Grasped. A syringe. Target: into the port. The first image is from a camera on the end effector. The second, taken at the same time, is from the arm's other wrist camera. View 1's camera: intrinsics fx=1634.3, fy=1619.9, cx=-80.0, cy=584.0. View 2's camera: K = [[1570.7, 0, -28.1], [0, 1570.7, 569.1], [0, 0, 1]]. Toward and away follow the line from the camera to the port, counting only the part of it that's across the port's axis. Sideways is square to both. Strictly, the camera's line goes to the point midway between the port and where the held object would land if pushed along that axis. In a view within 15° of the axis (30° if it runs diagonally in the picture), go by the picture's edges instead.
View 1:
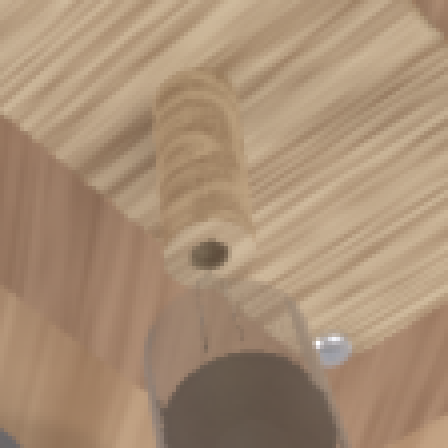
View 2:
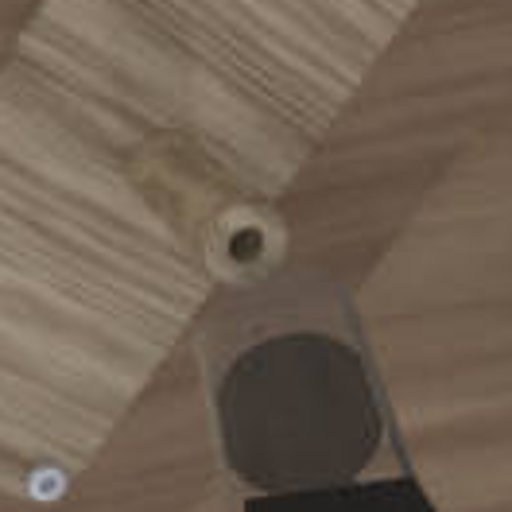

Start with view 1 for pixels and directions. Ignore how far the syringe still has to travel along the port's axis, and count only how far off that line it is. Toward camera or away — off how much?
1 mm toward the camera.

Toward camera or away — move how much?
1 mm away from the camera.

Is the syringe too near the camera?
Yes

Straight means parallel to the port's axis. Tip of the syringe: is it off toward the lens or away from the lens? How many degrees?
Away from the lens, 17°

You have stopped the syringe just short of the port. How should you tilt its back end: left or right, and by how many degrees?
Left, 4°
